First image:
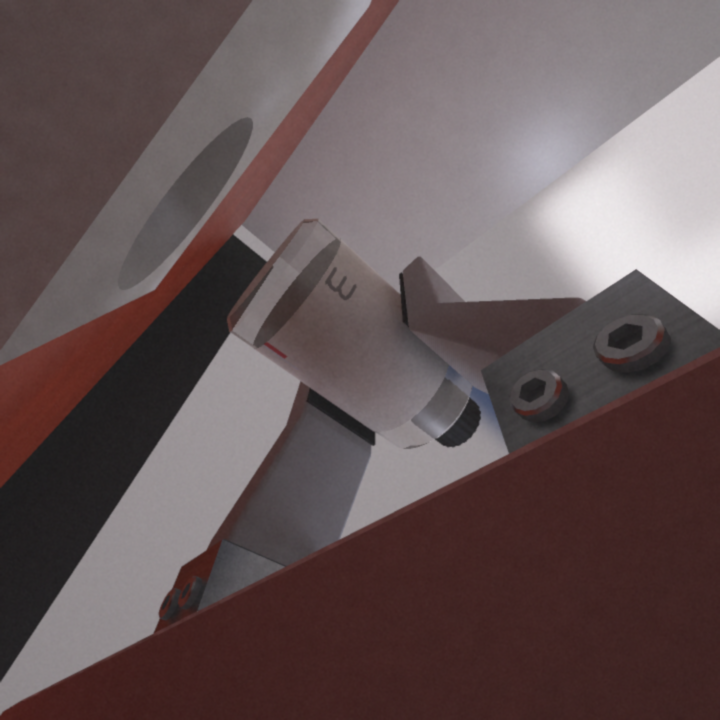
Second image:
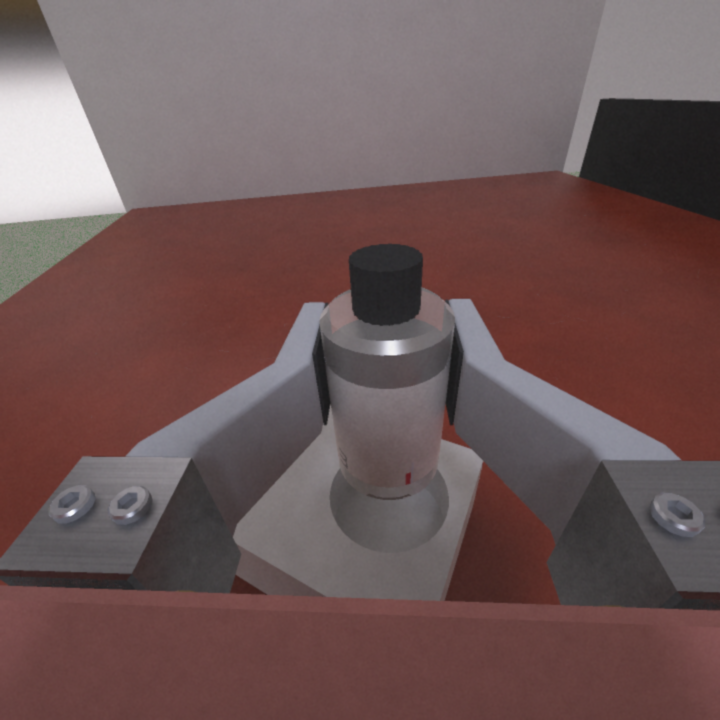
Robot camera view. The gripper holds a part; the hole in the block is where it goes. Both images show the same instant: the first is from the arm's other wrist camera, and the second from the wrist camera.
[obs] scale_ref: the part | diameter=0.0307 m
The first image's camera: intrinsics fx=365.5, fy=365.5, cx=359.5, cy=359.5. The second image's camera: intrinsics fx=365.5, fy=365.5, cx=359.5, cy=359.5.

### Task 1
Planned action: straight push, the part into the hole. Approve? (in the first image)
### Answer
Yes. It's lined up and straight, so push it straight in.
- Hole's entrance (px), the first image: (189,208)
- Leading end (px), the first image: (265,268)
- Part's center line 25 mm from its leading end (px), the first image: (351,337)
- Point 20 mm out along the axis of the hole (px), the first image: (273,275)
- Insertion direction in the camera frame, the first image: [-0.73, -0.57, -0.38]
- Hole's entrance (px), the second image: (388,492)
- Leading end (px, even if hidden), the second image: (388,459)
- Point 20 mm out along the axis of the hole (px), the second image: (388,455)
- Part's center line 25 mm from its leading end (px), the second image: (387,401)
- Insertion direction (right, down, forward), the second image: [0.05, 0.80, 0.60]
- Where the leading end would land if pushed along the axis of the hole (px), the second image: (388,492)
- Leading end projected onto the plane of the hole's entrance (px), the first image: (189,208)
